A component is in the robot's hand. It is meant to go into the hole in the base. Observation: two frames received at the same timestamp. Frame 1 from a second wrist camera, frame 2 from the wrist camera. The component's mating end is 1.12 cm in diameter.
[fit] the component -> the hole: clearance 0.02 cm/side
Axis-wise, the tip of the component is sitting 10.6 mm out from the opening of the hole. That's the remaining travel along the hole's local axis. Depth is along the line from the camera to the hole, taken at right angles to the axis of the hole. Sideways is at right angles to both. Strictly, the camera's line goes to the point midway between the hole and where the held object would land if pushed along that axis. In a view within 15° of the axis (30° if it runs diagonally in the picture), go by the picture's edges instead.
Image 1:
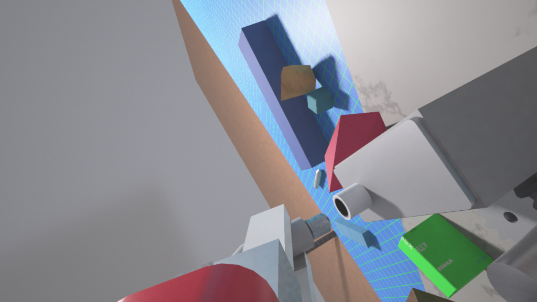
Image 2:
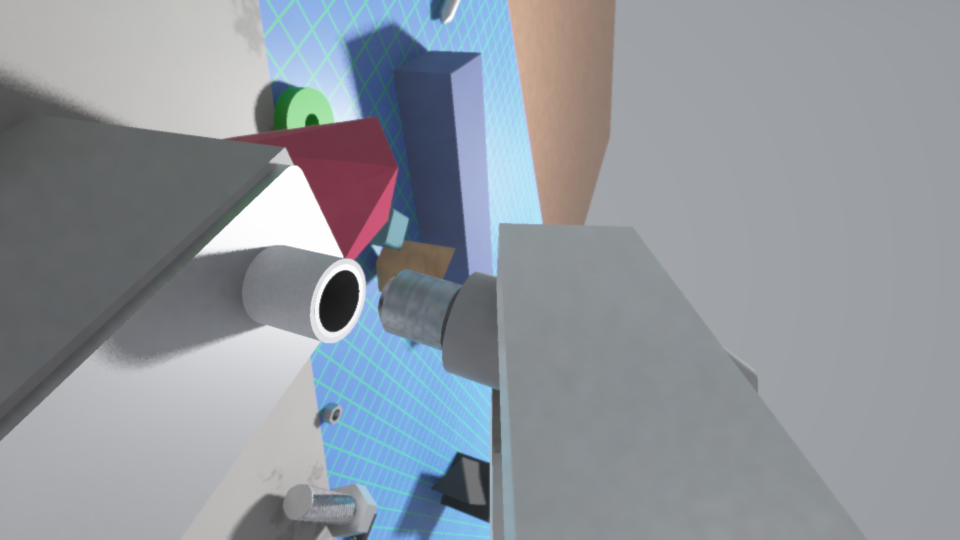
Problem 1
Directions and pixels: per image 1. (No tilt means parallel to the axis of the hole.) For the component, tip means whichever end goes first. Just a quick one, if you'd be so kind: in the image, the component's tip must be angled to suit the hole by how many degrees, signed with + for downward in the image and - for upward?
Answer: -4°

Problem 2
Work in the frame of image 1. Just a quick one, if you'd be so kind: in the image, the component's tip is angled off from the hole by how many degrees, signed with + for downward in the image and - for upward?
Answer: +4°

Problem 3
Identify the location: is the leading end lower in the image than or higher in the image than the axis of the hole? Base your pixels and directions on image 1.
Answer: Lower

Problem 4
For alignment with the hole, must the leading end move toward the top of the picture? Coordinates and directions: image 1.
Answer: Yes

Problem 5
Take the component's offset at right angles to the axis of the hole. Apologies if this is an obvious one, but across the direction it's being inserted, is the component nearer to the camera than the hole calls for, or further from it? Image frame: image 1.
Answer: further

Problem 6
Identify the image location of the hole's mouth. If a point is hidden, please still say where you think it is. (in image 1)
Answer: [341, 207]

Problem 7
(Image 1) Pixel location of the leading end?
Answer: [327, 221]

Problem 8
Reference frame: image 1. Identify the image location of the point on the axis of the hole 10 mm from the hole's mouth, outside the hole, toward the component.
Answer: [326, 216]

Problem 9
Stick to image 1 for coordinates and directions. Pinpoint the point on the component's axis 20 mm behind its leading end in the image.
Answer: [296, 236]

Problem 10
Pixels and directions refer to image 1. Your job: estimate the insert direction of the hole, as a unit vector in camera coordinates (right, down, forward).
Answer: [0.87, -0.42, 0.26]

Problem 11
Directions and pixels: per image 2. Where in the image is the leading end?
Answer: [390, 298]

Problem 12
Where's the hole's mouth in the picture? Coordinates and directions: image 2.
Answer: [340, 301]

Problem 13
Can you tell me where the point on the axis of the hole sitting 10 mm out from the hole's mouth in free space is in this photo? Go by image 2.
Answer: [387, 313]

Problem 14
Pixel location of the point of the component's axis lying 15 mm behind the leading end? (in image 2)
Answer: [470, 323]

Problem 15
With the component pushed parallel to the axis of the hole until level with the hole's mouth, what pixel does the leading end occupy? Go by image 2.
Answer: [339, 286]

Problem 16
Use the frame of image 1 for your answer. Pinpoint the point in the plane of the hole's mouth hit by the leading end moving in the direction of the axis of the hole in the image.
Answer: [342, 211]

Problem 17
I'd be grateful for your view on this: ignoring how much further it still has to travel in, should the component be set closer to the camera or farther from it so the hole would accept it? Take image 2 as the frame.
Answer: farther
